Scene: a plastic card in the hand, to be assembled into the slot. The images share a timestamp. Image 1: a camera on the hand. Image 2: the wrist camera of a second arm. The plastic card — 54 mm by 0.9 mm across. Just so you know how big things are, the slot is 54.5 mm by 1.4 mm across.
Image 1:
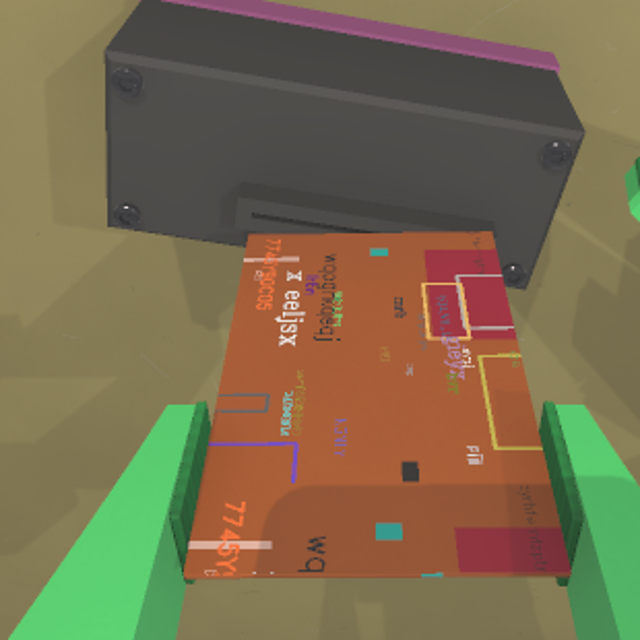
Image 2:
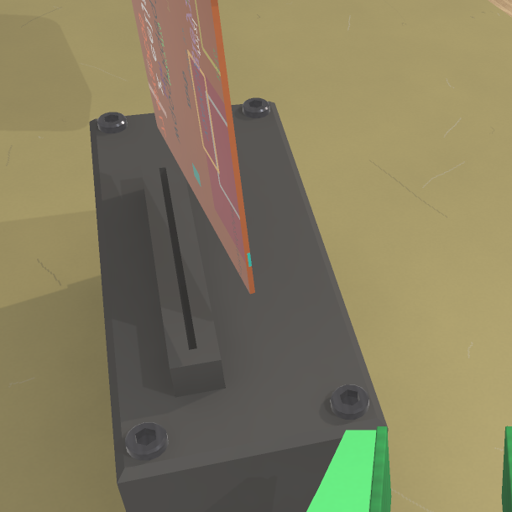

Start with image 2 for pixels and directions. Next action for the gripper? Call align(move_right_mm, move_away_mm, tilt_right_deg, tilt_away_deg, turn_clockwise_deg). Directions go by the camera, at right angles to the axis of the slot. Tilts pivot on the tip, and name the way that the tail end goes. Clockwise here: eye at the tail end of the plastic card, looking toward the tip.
align(-6.0, -0.3, 1, 1, 11)
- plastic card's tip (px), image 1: (369, 234)
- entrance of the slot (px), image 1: (366, 233)
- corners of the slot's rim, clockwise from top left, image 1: (255, 213), (474, 247), (473, 252), (255, 218)
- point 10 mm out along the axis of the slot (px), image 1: (365, 256)
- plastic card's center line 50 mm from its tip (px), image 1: (373, 393)
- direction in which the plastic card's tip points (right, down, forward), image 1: [0.01, -0.63, 0.78]
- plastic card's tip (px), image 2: (201, 202)
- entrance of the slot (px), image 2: (176, 248)
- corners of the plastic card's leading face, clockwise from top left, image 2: (159, 130), (163, 129), (252, 288), (247, 289)
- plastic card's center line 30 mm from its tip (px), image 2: (175, 54)
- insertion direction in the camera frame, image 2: [-0.06, 0.70, 0.71]
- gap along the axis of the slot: 10.0 mm
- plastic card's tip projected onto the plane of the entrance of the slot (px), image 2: (207, 243)
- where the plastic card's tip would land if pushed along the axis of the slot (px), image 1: (369, 211)
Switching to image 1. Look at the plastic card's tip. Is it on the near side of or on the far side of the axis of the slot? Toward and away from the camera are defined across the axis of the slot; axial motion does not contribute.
near side
